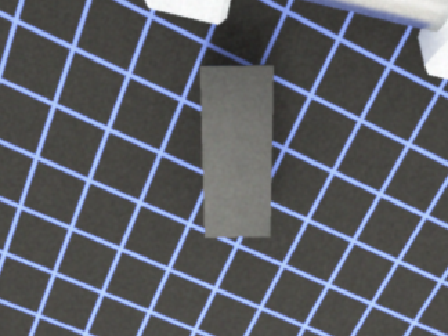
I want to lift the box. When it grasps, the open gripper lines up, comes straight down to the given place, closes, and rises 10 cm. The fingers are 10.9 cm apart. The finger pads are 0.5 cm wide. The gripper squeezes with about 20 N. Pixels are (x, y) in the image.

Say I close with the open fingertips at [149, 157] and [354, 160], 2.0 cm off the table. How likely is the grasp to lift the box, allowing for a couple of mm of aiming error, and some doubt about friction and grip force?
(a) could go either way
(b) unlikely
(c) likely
c
